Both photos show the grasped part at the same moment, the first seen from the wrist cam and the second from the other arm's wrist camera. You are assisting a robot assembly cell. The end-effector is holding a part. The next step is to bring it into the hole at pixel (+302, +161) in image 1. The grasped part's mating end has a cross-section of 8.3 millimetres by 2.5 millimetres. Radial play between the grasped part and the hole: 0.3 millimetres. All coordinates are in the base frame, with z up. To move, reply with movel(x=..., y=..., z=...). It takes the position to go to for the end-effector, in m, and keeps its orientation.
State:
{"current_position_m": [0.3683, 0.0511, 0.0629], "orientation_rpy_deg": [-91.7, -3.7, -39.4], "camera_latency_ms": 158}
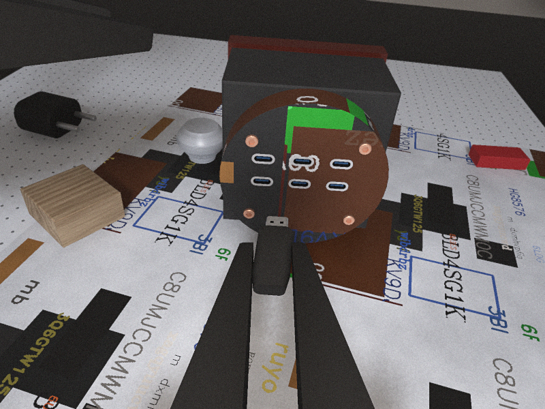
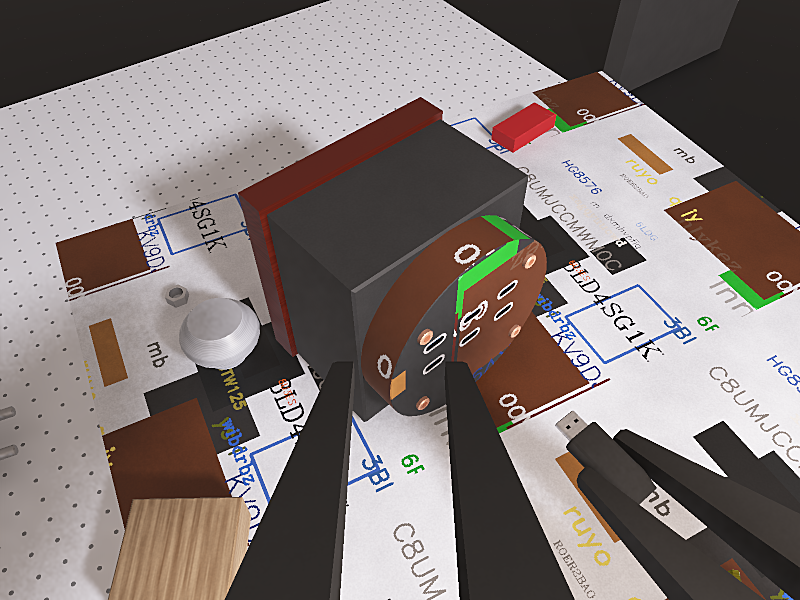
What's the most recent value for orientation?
[-91.7, -3.7, -39.4]
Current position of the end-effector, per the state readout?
[0.3683, 0.0511, 0.0629]
